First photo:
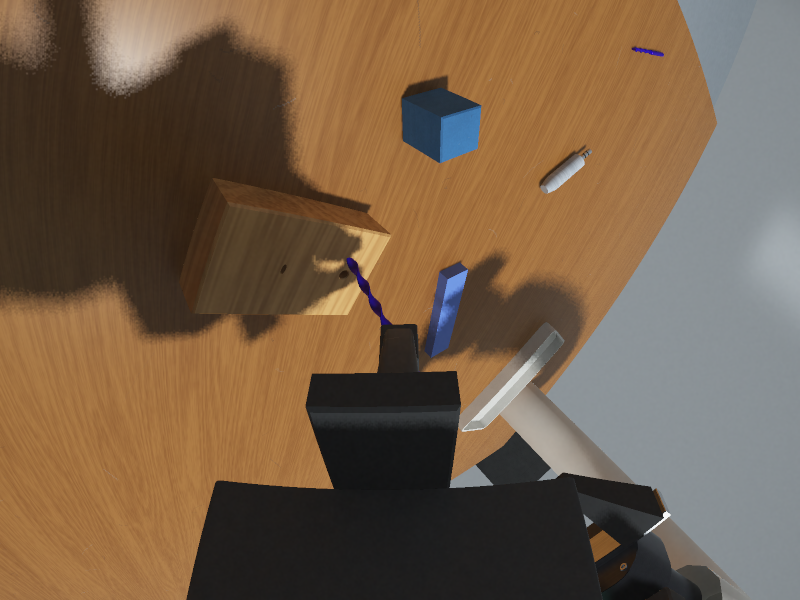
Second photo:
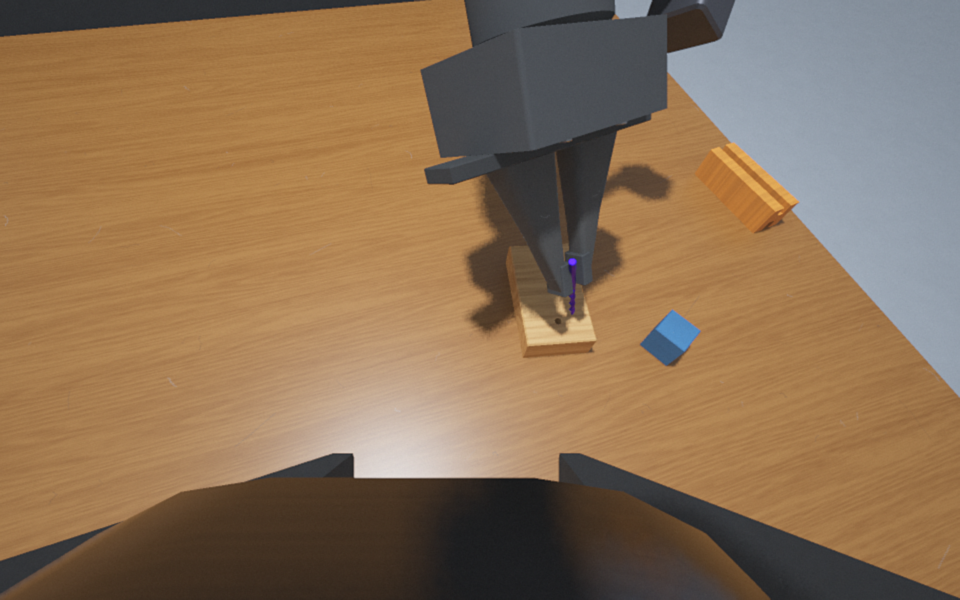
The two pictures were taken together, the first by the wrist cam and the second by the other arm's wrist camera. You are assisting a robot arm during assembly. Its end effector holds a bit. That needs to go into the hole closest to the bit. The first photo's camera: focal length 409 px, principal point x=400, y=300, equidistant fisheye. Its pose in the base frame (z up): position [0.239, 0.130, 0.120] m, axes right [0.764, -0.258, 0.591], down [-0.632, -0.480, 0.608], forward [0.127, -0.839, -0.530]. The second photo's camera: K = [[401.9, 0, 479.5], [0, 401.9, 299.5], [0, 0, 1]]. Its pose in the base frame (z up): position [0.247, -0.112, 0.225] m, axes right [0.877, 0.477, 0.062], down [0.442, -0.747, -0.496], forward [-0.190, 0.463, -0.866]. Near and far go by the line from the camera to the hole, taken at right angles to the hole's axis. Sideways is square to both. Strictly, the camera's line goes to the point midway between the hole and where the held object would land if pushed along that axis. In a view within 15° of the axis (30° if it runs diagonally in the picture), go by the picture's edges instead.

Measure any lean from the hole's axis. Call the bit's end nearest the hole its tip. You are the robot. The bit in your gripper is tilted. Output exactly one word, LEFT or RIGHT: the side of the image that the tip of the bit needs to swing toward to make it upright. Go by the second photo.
LEFT

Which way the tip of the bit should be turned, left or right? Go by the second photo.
It should be turned to the left.

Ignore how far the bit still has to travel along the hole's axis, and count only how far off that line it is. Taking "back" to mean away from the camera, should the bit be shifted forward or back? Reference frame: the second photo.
forward

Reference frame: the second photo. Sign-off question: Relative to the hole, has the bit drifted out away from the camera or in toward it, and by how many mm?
Out away from the camera, 8.0 mm

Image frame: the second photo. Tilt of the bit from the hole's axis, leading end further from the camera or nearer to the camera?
Further

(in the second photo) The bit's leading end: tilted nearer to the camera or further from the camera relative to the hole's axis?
Further
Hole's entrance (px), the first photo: x=344, y=275
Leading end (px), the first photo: x=349, y=259
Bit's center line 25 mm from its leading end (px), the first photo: x=380, y=314
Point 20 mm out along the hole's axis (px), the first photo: x=372, y=307
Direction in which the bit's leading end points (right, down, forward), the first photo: [-0.48, -0.80, 0.37]
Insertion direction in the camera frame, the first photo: [-0.59, -0.61, 0.53]
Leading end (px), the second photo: x=571, y=312
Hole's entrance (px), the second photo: x=558, y=320
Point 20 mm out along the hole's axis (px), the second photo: x=566, y=303
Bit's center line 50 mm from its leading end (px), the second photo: x=572, y=271
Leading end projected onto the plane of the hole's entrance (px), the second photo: x=570, y=314
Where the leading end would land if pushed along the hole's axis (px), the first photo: x=346, y=255

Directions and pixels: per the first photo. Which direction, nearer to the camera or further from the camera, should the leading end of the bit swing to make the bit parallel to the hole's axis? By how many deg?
Further, 10°

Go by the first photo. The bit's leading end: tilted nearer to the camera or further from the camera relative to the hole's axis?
Nearer

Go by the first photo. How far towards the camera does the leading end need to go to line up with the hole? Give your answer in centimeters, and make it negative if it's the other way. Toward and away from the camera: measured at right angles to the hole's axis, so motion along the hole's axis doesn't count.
-0.74

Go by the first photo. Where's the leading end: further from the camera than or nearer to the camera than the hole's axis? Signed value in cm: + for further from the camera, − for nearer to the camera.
-0.74
